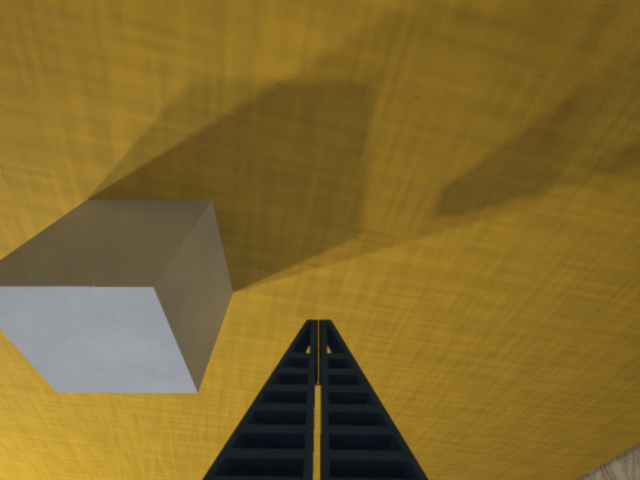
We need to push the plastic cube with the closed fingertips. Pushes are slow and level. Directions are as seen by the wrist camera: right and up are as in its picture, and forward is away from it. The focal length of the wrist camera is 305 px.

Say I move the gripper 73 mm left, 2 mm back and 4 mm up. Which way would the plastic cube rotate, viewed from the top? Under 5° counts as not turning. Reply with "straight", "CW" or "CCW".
straight

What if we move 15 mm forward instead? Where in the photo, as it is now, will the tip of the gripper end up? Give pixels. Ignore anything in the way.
(318, 320)

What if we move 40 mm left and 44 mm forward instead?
(249, 306)

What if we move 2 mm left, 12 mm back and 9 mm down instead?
(314, 363)

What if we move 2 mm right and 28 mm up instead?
(324, 264)
